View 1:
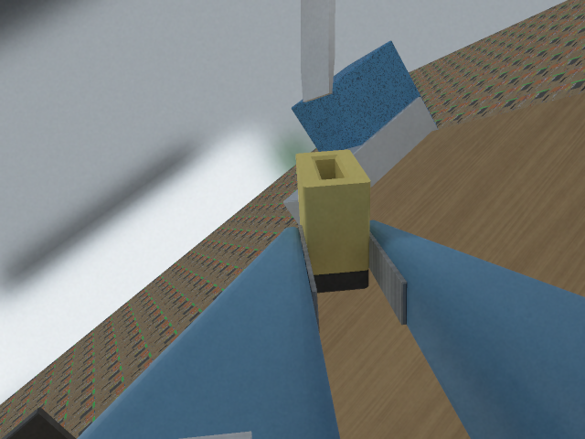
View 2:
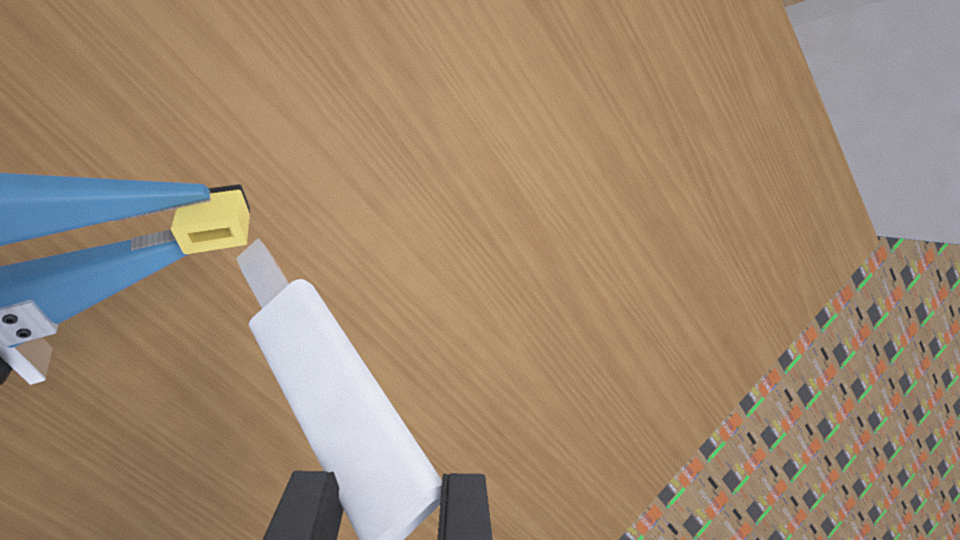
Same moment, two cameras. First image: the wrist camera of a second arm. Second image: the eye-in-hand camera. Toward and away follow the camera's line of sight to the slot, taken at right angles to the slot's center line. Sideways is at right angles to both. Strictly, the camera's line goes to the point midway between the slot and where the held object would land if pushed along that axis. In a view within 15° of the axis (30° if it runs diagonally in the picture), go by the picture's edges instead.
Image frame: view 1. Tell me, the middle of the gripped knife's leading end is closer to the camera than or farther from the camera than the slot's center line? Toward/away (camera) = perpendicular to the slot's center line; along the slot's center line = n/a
farther
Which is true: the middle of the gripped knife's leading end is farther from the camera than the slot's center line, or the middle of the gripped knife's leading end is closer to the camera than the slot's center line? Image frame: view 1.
farther
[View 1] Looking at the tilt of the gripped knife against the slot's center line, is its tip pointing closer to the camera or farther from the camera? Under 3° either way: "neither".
closer
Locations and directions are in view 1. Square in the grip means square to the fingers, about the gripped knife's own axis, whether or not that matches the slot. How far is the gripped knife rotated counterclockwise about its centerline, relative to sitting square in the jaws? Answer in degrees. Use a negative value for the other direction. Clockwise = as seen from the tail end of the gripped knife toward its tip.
25
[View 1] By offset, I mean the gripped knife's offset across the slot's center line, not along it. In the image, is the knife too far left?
Yes
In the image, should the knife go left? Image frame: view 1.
No
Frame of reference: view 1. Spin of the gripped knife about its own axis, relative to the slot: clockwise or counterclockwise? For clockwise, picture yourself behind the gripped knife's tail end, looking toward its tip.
counterclockwise
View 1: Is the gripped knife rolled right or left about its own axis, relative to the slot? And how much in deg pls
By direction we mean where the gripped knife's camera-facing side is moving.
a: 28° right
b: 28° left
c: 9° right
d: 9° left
a
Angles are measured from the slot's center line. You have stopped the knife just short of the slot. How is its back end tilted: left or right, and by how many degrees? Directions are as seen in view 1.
Right, 2°
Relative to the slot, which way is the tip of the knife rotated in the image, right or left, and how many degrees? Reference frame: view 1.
Left, 2 degrees
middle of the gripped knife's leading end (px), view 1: [316, 97]
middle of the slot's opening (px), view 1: [329, 166]
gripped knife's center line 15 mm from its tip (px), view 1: [317, 31]
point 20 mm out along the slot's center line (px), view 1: [326, 67]
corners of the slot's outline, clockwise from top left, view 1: [314, 157], [334, 155], [345, 176], [322, 178]
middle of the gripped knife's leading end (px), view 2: [248, 248]
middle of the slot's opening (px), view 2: [210, 236]
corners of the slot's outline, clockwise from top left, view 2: [186, 234], [228, 228], [232, 238], [191, 244]
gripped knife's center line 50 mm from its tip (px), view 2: [301, 340]
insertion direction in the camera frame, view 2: [-0.28, -0.65, 0.70]
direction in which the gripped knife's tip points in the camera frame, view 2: [-0.59, -0.61, 0.53]
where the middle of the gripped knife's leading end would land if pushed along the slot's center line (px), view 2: [249, 229]
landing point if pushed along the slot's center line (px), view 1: [318, 148]
